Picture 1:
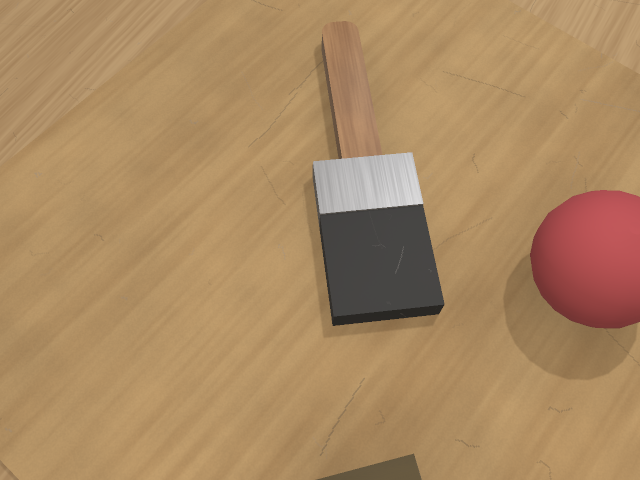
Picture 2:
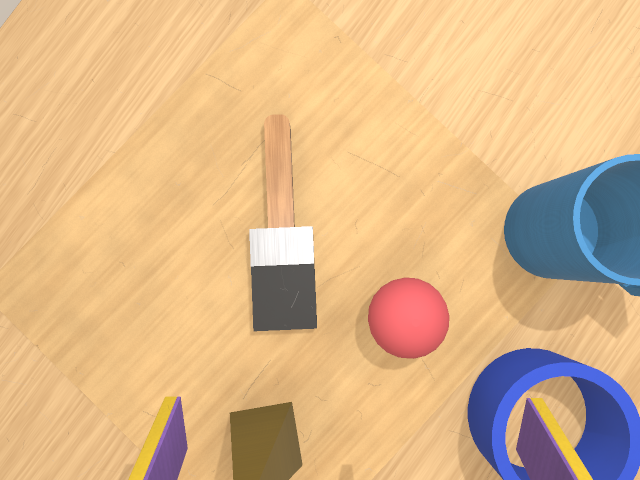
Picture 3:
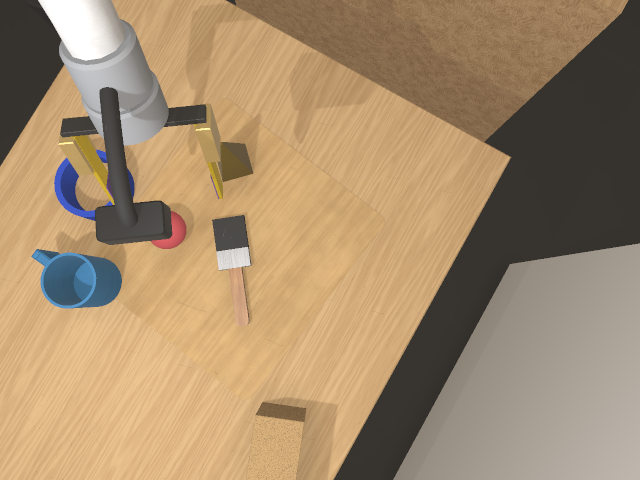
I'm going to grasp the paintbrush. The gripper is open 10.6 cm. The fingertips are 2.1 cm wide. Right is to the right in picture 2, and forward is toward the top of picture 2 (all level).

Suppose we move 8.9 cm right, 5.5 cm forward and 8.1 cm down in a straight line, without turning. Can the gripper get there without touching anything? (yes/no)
yes
